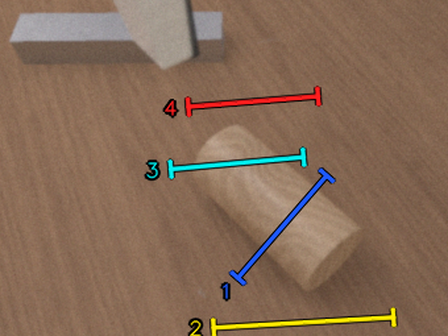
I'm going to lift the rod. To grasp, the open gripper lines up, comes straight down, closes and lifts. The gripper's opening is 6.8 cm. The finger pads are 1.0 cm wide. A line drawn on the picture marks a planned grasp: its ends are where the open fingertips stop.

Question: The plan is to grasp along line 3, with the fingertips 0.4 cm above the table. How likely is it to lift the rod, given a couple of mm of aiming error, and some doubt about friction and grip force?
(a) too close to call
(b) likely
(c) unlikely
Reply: c
